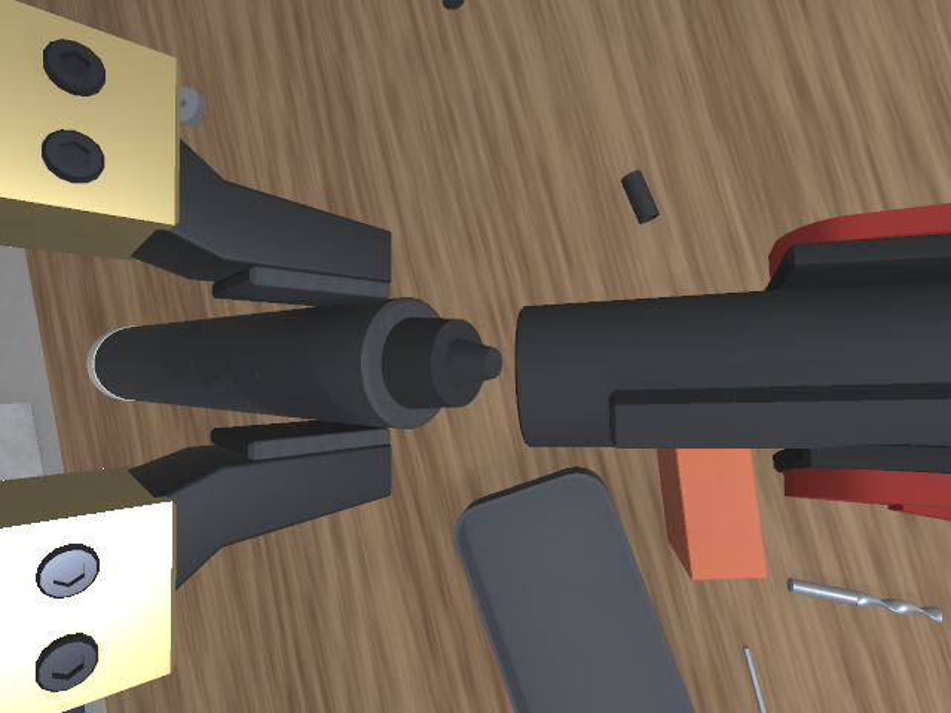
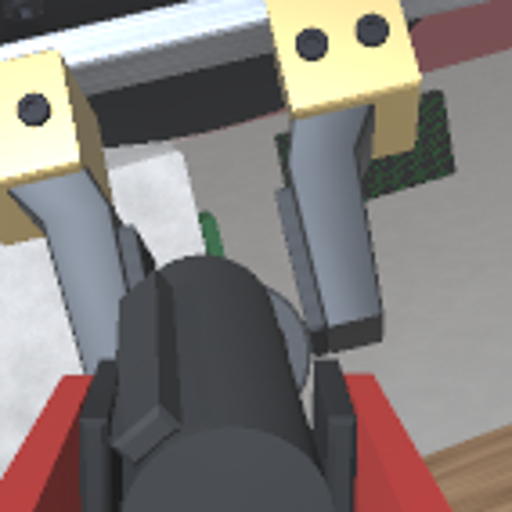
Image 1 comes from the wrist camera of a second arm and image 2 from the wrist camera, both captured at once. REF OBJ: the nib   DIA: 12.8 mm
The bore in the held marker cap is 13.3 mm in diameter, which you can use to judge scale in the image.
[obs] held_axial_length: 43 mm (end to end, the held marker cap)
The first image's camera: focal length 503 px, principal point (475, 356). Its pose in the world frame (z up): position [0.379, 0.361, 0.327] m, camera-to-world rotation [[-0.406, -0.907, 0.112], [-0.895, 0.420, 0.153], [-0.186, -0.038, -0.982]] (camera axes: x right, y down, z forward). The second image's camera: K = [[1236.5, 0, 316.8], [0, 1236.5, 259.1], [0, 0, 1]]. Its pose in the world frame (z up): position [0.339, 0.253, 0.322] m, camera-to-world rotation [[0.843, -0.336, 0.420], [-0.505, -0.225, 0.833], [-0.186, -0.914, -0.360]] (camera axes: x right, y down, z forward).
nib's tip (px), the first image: (493, 363)
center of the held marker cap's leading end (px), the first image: (525, 376)
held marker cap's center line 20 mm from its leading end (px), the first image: (723, 369)
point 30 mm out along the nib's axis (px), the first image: (774, 362)
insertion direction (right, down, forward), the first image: [-0.81, 0.01, 0.59]
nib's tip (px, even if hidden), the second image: (228, 354)
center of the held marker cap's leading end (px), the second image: (202, 323)
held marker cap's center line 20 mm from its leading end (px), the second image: (212, 399)
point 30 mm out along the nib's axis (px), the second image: (205, 353)
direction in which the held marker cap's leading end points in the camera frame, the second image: [-0.13, -0.29, 0.95]
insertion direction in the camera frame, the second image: [-0.01, 0.08, 1.00]
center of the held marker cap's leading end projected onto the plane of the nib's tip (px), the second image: (207, 325)
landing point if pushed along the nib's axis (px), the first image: (476, 375)
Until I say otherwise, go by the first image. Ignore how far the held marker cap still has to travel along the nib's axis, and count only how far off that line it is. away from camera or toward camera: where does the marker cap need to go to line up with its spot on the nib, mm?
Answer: away from camera, 4 mm
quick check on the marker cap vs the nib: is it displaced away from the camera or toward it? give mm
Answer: toward the camera, 4 mm
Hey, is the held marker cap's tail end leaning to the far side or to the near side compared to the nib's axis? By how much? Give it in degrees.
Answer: far side, 23 deg
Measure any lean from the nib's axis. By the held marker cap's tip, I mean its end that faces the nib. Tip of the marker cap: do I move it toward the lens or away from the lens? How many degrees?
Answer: Away from the lens, 23°
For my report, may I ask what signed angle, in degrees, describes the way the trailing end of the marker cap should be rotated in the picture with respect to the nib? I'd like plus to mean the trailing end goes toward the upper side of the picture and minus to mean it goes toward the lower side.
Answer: -2°
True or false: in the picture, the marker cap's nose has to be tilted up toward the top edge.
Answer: True
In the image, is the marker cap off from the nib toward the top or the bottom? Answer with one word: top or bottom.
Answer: bottom
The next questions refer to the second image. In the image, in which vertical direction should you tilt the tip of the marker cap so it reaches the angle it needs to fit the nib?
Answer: Down
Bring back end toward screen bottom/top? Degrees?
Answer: Toward screen top, 21°
